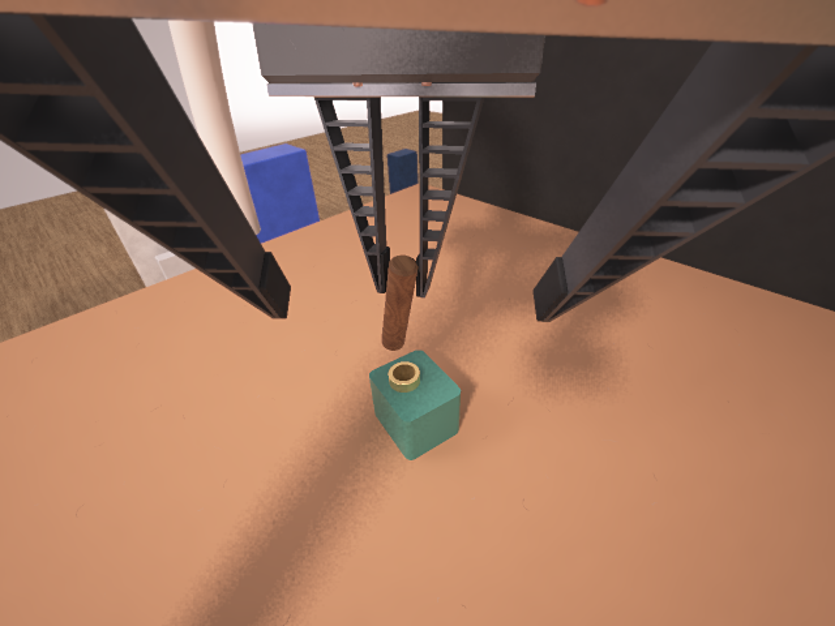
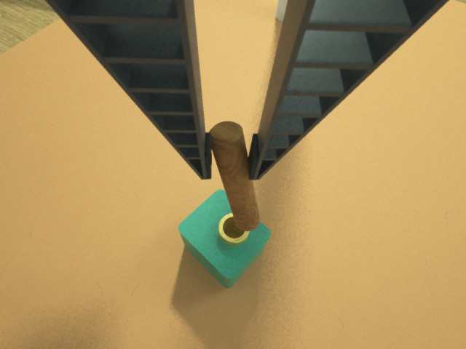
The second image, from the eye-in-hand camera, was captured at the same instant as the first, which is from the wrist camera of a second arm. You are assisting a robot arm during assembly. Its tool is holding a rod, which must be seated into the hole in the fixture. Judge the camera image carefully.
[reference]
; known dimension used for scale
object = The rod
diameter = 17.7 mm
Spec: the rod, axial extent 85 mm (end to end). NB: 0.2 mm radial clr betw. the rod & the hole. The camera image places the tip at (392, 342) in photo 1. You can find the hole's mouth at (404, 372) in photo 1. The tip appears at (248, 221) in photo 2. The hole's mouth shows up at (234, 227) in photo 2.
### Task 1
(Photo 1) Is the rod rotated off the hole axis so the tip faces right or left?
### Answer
Left
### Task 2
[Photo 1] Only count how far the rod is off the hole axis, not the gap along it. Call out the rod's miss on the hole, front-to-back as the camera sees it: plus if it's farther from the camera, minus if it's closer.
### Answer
+8 mm
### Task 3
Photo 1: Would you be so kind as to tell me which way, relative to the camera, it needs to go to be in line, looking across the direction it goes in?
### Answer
Toward the camera
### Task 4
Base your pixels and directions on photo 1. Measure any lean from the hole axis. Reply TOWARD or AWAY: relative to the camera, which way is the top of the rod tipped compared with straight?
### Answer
TOWARD
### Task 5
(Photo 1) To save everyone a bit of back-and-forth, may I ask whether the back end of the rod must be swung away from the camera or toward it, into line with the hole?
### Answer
Away
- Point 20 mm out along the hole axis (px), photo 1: (402, 354)
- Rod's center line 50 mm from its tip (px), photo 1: (398, 300)
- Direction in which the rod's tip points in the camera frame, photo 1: [-0.13, 0.61, 0.78]
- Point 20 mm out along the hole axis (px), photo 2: (235, 218)
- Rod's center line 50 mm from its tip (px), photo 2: (236, 176)
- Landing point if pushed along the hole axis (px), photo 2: (245, 233)
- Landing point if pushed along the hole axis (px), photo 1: (395, 366)
